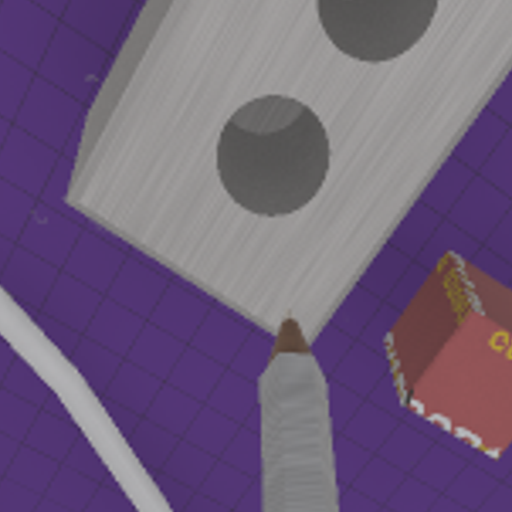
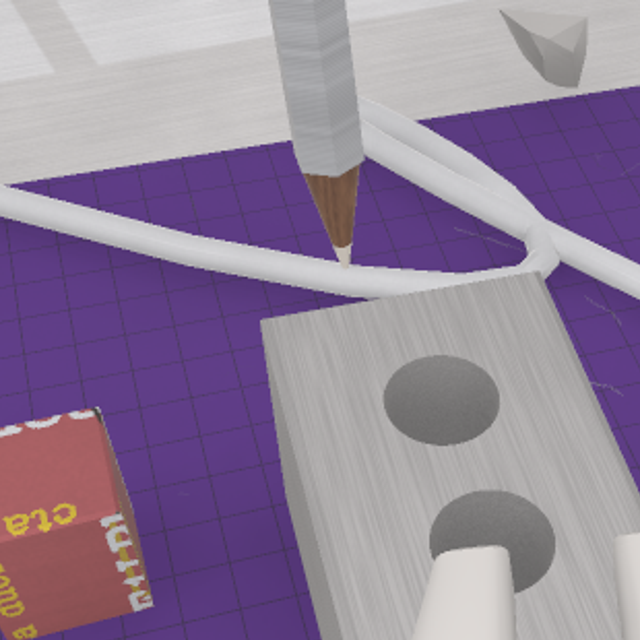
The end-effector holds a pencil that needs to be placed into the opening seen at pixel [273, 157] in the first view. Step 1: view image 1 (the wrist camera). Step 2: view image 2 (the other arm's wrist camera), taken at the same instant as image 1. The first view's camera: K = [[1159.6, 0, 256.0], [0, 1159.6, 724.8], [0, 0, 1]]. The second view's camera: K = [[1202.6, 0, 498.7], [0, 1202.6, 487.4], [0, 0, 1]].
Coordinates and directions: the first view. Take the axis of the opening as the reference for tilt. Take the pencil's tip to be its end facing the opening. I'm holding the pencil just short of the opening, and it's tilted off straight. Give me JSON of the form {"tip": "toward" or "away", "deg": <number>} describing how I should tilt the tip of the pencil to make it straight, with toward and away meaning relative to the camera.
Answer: {"tip": "away", "deg": 6}
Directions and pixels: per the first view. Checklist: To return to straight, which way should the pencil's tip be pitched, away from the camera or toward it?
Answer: The tip should be pitched 6° away from the camera.
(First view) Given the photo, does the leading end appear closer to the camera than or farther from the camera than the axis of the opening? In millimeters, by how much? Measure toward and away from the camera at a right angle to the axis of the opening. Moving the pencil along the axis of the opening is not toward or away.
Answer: 15.4 mm farther
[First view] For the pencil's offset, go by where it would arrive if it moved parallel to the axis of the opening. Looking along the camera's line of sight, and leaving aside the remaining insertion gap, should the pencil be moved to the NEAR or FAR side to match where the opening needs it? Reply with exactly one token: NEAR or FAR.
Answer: NEAR
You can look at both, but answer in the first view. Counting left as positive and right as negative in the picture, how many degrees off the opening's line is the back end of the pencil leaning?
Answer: 2°
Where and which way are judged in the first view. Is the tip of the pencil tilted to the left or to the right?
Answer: The tip is tilted to the right.
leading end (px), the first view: (288, 311)
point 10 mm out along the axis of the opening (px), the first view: (276, 181)
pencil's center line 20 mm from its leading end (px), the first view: (293, 394)
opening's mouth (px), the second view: (441, 399)
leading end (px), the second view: (345, 267)
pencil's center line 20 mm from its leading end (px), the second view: (325, 130)
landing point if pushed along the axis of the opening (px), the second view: (350, 348)
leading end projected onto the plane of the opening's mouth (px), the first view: (282, 267)
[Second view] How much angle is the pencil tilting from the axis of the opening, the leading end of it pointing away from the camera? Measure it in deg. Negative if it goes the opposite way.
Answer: -5
